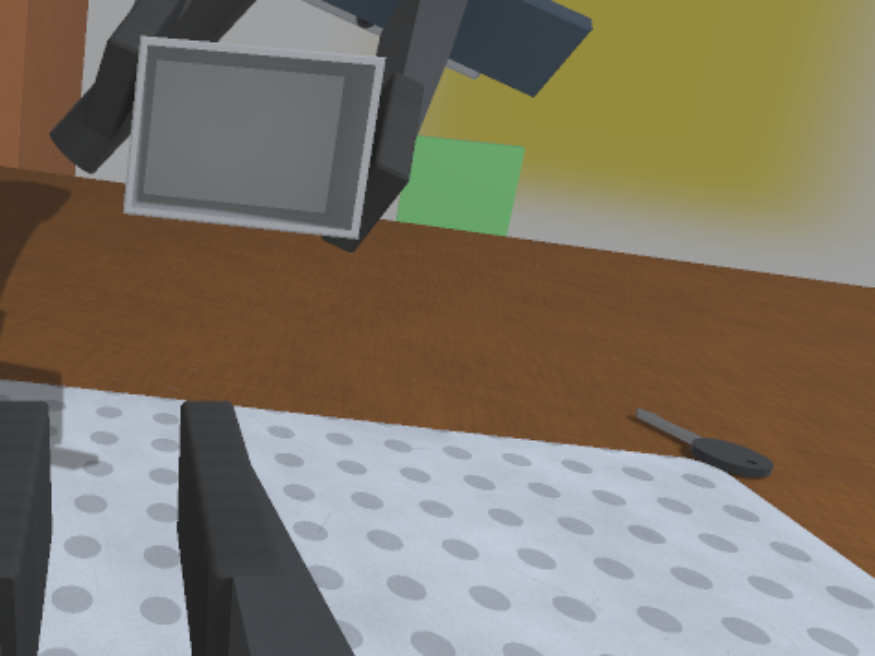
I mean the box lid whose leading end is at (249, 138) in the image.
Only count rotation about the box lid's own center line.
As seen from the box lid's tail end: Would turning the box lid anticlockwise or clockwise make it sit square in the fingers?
Anticlockwise

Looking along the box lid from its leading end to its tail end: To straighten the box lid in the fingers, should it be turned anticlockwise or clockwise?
Clockwise

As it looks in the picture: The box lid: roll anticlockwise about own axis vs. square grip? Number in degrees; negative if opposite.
19
